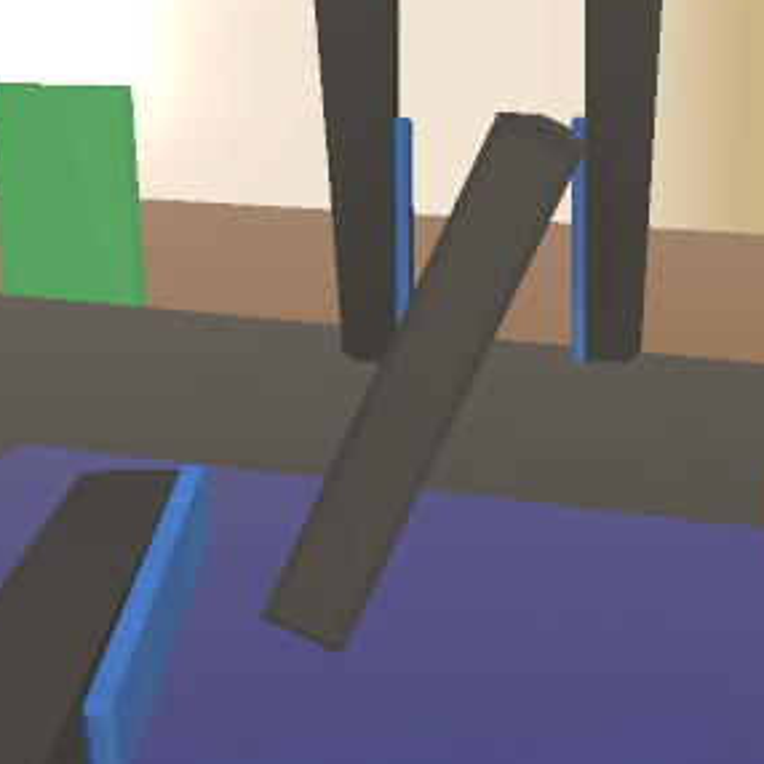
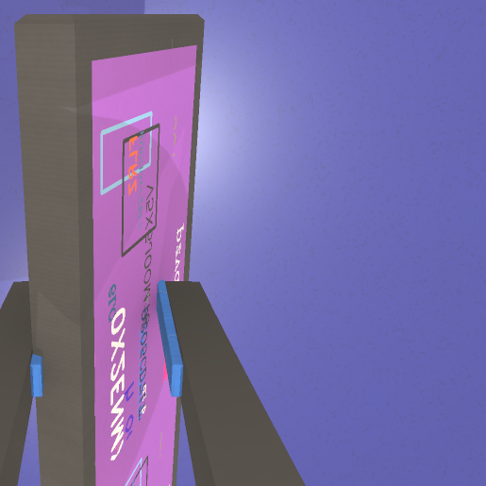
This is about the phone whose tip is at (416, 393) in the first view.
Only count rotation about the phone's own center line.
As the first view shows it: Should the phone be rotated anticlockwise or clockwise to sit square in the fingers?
anticlockwise
